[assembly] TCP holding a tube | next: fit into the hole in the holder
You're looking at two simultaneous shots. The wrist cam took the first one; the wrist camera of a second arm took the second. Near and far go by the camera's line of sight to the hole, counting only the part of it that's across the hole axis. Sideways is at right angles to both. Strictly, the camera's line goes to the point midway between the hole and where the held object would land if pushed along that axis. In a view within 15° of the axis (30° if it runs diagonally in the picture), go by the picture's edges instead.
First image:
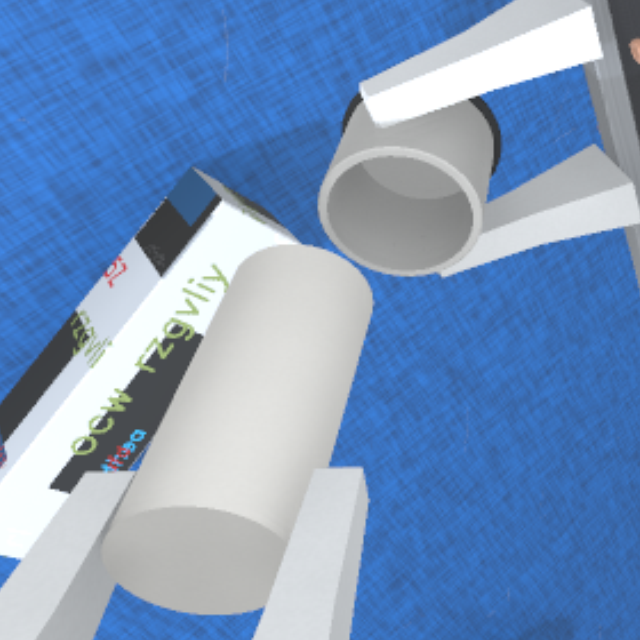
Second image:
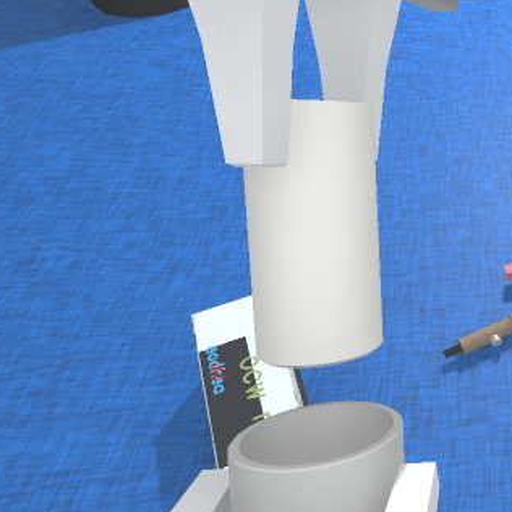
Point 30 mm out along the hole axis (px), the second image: (313, 283)

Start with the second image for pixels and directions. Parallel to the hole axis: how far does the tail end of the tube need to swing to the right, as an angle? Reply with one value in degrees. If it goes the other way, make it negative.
1
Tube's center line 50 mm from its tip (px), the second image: (309, 125)
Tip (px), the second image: (322, 350)
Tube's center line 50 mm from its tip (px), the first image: (213, 532)
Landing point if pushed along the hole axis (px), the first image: (318, 258)
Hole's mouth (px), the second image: (320, 431)
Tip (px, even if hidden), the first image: (304, 293)
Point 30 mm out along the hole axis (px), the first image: (369, 324)

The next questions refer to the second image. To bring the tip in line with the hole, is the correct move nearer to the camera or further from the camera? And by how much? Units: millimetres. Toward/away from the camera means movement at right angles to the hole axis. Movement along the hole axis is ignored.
Nearer, 19.9 mm
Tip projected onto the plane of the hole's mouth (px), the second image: (324, 394)
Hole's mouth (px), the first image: (400, 215)
